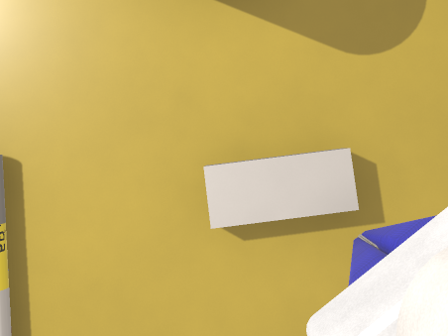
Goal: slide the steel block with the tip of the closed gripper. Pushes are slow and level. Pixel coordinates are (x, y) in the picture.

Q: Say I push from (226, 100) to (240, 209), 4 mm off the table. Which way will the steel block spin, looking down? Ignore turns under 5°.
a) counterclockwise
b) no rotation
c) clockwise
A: a
